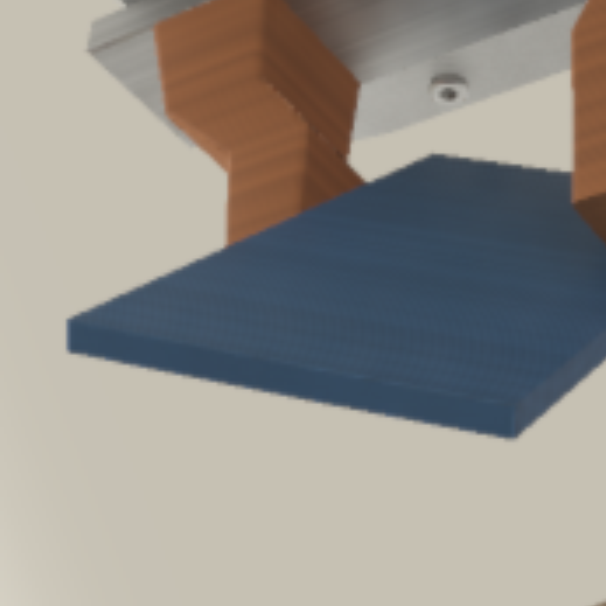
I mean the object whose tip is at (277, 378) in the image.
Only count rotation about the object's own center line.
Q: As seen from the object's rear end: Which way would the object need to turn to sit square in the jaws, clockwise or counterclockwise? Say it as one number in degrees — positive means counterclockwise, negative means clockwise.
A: -25

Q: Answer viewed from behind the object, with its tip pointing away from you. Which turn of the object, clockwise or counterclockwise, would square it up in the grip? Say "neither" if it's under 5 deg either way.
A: Clockwise

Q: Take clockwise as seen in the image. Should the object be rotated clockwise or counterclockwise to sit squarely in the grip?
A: Counterclockwise

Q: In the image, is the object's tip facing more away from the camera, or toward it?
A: Toward

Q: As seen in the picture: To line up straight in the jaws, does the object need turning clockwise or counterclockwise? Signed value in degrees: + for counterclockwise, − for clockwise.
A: 25
